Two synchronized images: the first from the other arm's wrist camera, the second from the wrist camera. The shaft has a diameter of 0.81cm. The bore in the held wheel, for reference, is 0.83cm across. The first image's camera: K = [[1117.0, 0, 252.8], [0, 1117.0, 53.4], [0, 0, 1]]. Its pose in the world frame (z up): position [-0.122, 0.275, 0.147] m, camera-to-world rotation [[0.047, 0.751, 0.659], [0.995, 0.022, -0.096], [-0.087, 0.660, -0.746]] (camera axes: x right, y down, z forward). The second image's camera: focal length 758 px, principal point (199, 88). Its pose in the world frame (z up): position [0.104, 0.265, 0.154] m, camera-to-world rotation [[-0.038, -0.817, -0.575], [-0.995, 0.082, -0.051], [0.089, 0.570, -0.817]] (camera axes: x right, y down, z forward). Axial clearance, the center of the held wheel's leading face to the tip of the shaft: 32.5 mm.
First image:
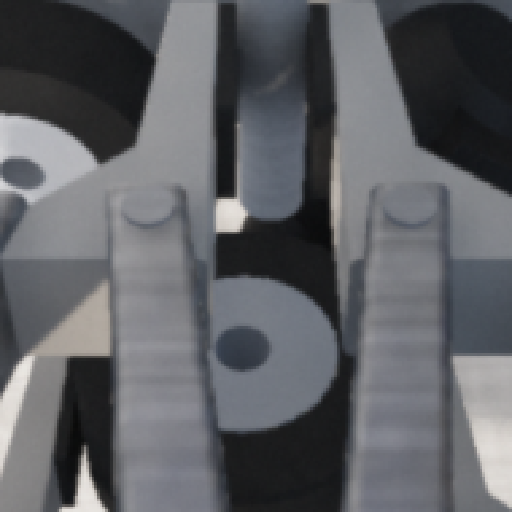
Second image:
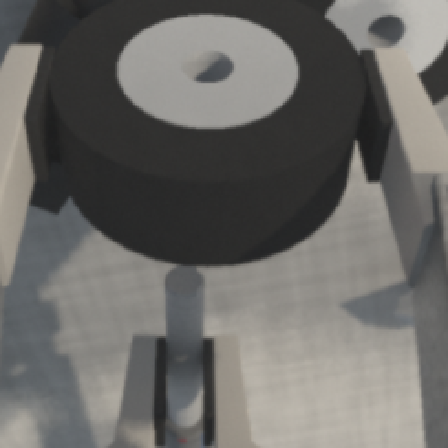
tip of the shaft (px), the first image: (270, 201)
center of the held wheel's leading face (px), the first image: (242, 348)
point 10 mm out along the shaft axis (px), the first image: (269, 255)
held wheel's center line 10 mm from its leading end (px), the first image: (242, 390)
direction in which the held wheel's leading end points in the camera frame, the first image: [0.00, -0.80, -0.59]
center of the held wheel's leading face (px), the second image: (206, 153)
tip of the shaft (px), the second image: (184, 279)
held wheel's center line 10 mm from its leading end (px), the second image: (206, 110)
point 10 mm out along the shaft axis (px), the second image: (184, 247)
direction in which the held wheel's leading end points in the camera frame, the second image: [-0.01, 0.77, 0.64]
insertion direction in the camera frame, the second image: [-0.01, 0.77, 0.64]
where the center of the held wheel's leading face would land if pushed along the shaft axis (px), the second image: (203, 268)
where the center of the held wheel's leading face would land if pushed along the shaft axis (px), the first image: (240, 186)
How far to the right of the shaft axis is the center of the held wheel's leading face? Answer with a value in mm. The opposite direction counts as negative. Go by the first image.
-4
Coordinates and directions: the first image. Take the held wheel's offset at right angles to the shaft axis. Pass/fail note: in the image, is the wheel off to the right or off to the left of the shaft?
Off to the left
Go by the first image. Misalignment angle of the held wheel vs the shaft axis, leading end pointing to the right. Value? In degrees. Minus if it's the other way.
0.0
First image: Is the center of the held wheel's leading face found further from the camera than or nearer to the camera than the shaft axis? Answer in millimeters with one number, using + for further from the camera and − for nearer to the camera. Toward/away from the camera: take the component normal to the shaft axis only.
3
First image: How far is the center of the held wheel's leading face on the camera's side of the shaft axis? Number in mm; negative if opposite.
-3
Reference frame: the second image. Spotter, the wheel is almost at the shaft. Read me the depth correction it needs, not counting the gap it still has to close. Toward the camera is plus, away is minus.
+3 mm
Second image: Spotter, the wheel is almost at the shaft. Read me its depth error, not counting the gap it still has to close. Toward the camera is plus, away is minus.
-3 mm
